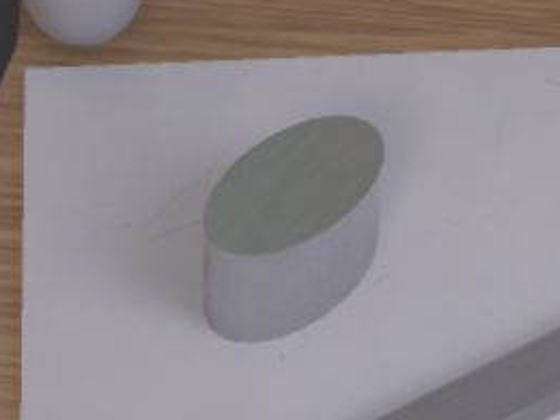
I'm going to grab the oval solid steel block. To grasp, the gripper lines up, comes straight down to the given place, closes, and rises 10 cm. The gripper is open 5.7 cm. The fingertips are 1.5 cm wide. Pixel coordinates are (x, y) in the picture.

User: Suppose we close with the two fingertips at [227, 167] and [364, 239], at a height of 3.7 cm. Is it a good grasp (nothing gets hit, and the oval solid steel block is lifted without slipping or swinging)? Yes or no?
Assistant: Yes
